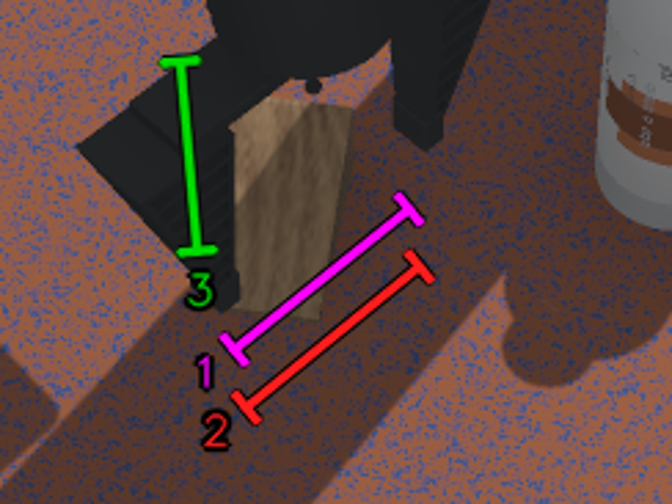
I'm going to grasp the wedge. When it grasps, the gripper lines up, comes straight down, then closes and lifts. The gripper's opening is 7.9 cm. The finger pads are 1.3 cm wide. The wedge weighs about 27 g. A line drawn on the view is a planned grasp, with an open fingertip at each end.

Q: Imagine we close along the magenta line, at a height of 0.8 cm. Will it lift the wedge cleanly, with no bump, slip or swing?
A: No.
